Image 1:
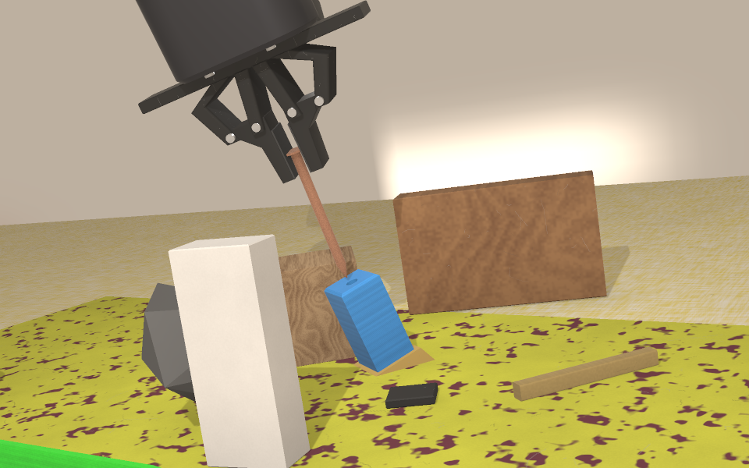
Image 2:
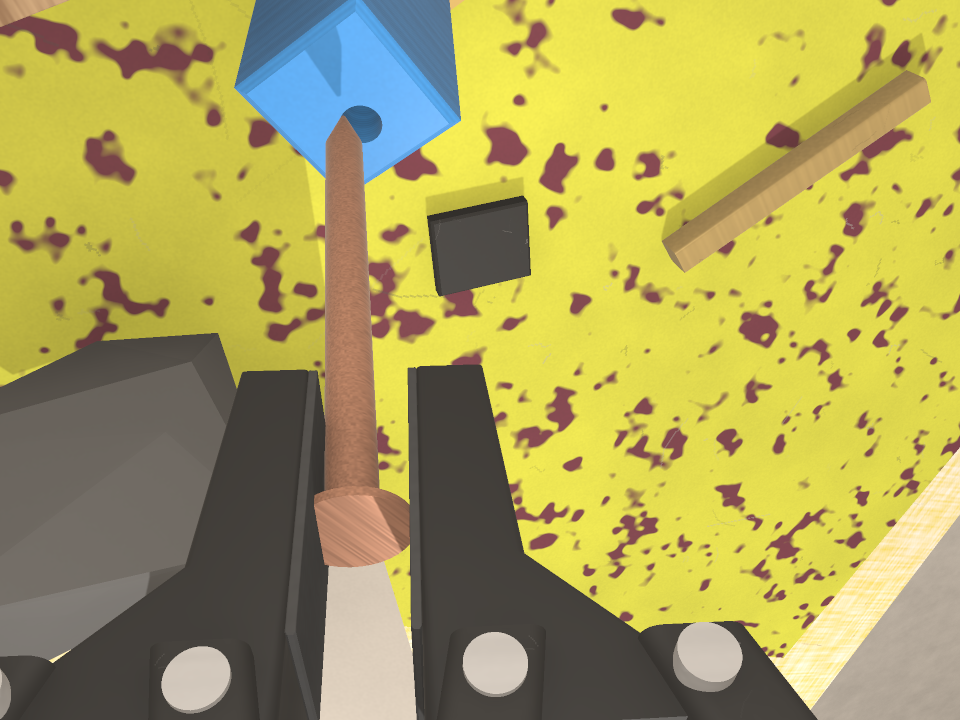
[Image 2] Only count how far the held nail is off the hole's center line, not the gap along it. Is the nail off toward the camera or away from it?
toward

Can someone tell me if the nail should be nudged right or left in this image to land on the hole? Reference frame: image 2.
It should be nudged right.

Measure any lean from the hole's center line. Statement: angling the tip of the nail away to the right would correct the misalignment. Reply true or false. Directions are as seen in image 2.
true

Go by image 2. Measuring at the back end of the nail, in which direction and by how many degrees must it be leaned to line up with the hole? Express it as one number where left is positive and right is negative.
+3°
